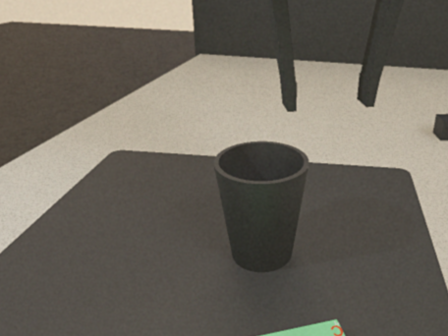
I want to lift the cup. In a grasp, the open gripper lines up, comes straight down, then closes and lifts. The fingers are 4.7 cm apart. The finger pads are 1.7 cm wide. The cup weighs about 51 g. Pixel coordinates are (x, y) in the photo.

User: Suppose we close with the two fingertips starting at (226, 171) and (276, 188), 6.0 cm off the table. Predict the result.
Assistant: It's held firmly, and lifts cleanly.
